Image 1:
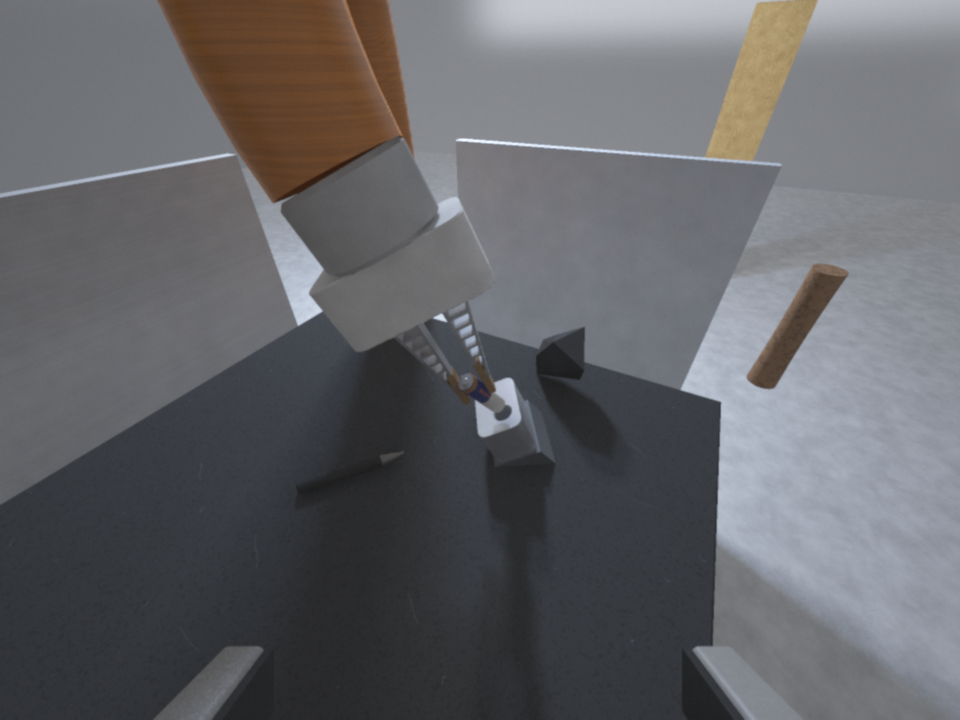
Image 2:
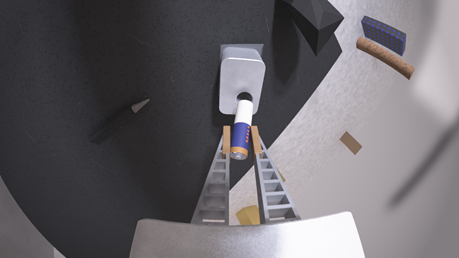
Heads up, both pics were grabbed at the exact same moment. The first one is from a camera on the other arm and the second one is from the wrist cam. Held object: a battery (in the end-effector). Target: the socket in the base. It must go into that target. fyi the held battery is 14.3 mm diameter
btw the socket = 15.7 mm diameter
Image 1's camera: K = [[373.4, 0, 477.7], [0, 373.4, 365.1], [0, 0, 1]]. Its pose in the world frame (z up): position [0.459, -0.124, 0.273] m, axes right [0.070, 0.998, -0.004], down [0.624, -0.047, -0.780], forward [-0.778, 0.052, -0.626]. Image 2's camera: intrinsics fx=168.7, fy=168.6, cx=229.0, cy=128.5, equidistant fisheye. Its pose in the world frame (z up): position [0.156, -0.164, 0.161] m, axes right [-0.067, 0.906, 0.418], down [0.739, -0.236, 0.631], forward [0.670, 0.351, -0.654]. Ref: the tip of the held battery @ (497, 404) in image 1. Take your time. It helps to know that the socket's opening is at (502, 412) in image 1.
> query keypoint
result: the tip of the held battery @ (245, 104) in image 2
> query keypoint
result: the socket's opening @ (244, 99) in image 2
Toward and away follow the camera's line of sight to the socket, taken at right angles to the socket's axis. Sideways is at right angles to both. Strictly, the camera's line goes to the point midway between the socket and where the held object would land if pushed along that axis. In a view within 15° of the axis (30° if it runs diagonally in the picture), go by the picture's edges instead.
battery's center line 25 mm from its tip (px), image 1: (482, 393)
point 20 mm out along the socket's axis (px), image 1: (493, 397)
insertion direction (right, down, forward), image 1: [0.42, 0.69, 0.59]
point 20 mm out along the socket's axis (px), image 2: (246, 111)
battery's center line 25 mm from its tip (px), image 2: (241, 128)
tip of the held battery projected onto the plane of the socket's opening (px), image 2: (244, 98)
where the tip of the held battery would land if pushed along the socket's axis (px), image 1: (502, 412)
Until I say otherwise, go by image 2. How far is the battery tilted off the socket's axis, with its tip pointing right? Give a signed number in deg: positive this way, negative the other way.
12
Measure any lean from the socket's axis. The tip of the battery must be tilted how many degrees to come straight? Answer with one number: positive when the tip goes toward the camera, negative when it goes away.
-15°
